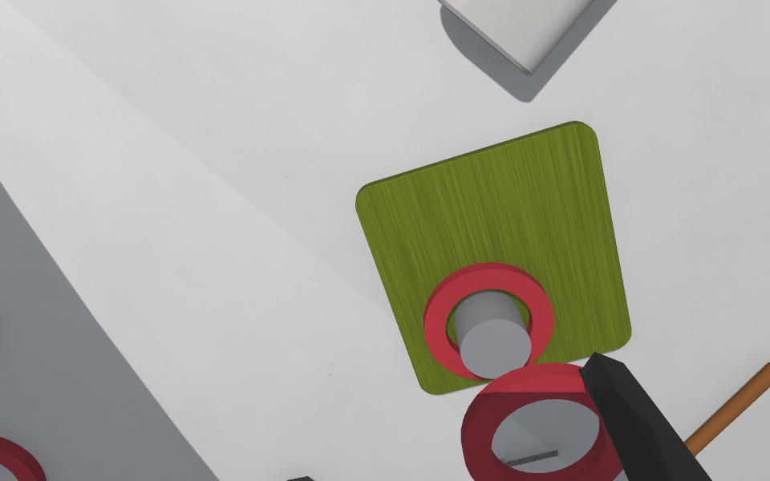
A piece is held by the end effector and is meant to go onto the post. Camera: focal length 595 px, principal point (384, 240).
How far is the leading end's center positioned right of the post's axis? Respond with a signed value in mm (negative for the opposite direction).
6.4
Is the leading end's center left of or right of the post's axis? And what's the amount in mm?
right, 6.4 mm
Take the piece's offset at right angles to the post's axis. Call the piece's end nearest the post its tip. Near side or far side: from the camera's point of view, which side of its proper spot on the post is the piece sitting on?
Far side
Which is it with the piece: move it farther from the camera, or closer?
Move it closer to the camera, 4.4 mm.
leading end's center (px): (543, 430)
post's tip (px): (495, 349)
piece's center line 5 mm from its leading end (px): (547, 443)
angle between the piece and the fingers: 0.4°
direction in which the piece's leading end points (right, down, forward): [0.00, -0.40, 0.92]
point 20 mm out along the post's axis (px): (506, 385)
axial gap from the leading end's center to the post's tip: 38.7 mm
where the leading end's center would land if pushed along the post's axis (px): (516, 354)
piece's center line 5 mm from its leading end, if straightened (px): (547, 443)
